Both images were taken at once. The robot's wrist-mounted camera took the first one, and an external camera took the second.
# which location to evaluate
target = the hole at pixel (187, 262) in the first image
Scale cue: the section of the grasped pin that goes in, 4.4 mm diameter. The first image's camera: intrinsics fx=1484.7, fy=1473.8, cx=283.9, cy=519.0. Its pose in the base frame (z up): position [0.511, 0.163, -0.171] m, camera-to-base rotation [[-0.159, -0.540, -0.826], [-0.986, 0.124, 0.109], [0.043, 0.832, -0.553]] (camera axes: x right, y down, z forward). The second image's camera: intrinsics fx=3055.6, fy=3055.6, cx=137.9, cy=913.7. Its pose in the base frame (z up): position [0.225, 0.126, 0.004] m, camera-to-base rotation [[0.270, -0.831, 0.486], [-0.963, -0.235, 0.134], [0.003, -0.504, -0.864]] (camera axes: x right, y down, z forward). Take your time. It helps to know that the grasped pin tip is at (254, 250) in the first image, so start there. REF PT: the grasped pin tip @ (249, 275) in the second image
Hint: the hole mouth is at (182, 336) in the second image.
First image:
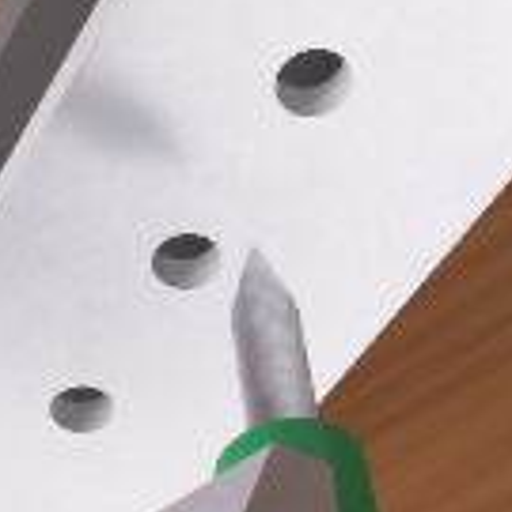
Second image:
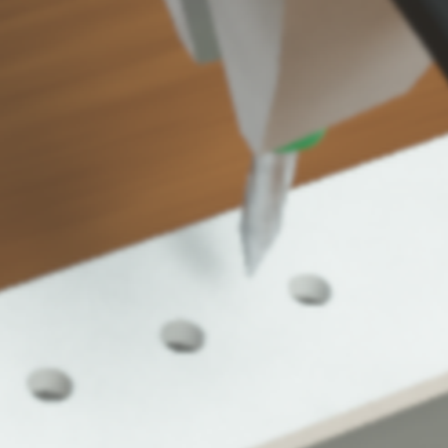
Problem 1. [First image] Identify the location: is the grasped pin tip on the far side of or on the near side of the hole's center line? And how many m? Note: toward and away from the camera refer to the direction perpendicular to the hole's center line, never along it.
Near side, 0.005 m
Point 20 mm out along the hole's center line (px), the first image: (212, 465)
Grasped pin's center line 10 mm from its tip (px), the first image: (270, 351)
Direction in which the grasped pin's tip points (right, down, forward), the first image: [-0.11, -0.74, 0.66]
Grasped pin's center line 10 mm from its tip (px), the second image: (264, 202)
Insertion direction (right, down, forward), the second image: [-0.13, 0.56, 0.82]
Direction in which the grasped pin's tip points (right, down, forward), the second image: [-0.13, 0.58, 0.80]
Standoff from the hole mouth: 0.006 m
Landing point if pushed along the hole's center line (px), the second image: (240, 319)
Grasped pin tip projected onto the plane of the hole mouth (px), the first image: (244, 192)
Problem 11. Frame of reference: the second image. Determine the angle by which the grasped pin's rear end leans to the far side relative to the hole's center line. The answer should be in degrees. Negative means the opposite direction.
+1
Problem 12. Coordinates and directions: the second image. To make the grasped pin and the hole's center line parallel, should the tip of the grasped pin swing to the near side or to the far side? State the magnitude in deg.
Far side, 1 degree
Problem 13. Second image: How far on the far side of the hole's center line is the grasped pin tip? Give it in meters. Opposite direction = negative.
+0.004
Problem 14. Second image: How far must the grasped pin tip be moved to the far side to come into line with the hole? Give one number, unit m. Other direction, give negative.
-0.004
